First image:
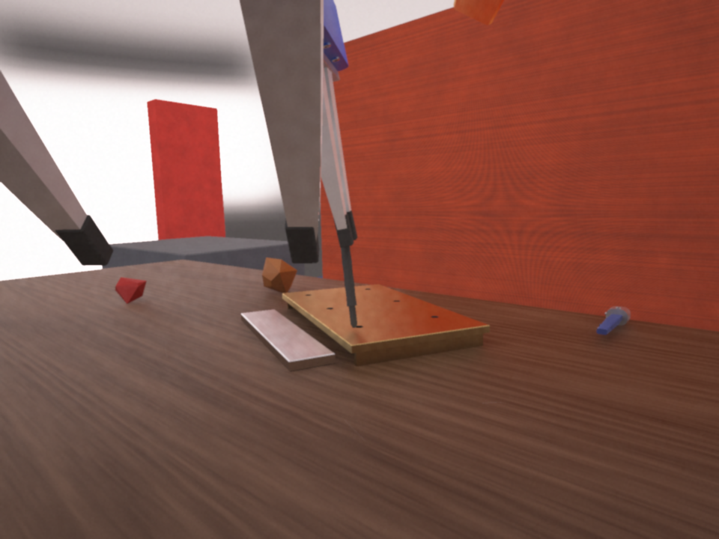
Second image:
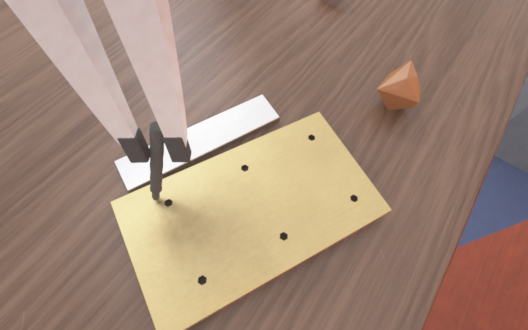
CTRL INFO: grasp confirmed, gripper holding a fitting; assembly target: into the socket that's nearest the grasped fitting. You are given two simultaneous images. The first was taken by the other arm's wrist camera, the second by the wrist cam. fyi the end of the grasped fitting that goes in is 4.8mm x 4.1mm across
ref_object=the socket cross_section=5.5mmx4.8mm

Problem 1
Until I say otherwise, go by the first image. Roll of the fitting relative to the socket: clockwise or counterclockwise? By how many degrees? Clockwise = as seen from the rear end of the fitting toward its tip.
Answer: Can't tell exactly from this view: probably between 36.0 degrees clockwise and 4.0 degrees clockwise. A closer look or another angle would help.
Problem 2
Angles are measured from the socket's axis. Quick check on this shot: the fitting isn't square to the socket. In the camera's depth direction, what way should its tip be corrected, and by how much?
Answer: Away from the camera, 14.3°
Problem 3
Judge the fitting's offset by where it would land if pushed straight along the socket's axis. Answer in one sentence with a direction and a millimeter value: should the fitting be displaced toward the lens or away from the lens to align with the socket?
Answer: It should be displaced 7.8 mm away from the lens.
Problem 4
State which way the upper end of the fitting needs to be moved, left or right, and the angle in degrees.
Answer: Right, 5.4 degrees
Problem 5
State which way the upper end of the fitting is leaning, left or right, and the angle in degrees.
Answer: Left, 5.4 degrees
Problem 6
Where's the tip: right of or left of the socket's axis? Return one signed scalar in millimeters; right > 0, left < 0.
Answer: -2.9
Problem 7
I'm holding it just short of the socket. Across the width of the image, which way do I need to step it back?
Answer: To the right.
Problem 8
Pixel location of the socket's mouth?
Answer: (359, 326)
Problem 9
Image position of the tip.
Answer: (354, 327)
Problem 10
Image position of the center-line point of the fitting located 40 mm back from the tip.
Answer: (347, 263)
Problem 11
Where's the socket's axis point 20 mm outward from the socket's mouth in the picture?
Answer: (358, 295)
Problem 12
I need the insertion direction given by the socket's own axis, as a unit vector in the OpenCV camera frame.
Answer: [0.02, 0.99, 0.15]
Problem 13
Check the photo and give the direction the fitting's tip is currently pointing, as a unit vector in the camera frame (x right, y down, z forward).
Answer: [0.12, 0.99, -0.10]
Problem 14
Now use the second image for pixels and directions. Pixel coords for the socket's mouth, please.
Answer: (168, 202)
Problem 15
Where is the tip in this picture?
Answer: (155, 199)
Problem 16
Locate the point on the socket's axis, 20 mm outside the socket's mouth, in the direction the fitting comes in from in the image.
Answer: (161, 191)
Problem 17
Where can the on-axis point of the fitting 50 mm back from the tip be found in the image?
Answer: (156, 155)
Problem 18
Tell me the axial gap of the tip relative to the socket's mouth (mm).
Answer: 1.6 mm
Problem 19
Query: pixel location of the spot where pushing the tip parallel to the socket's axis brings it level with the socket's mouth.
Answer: (156, 199)
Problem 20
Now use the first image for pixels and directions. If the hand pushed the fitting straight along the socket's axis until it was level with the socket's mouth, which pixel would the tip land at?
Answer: (354, 330)
